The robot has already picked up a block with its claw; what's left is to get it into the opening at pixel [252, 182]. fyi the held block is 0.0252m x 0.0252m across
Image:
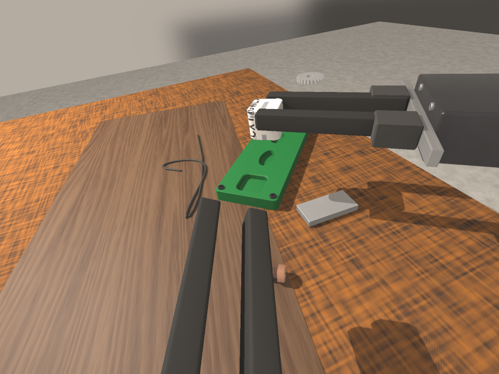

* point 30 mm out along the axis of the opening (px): (249, 157)
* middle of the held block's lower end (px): (267, 133)
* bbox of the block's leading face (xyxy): [250, 126, 284, 140]
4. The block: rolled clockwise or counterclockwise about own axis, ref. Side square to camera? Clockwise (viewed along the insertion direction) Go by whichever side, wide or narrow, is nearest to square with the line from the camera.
clockwise
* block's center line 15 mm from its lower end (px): (266, 116)
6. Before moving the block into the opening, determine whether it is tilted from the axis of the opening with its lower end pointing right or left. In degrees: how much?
2° right
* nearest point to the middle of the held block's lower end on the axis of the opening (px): (246, 130)
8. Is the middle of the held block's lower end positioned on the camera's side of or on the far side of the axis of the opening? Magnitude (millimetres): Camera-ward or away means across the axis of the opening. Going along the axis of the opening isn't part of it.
8.6 mm to the camera's side
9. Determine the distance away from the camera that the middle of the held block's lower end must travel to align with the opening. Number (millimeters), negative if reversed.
8.6
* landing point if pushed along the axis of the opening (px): (271, 186)
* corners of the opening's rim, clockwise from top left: (245, 173), (269, 176), (260, 192), (235, 188)
